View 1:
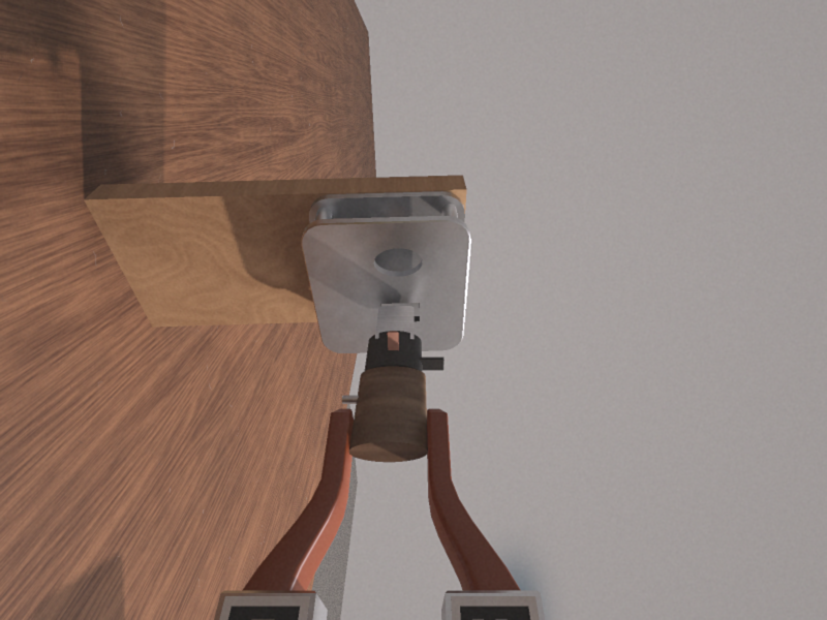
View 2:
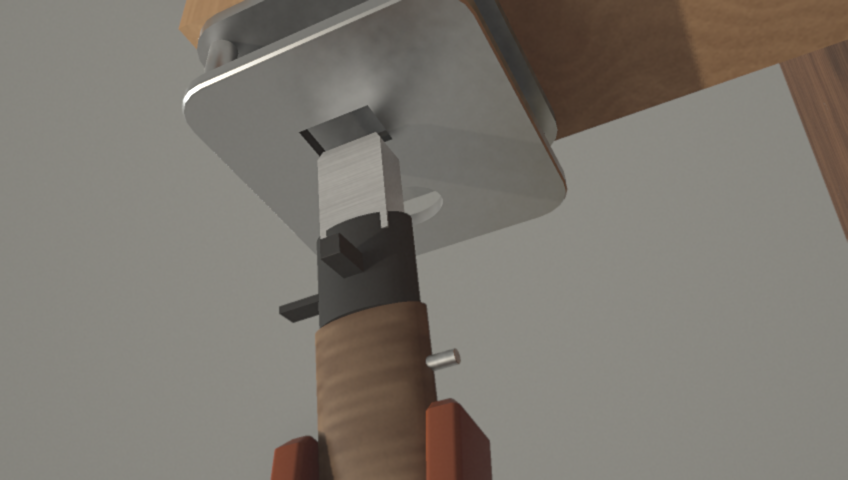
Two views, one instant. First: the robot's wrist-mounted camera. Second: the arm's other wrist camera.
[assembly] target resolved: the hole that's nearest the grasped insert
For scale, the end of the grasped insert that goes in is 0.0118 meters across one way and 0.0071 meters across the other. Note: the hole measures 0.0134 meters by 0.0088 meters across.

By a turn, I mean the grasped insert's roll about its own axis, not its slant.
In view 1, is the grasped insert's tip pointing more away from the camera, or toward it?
away
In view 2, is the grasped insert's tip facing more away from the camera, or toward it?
away
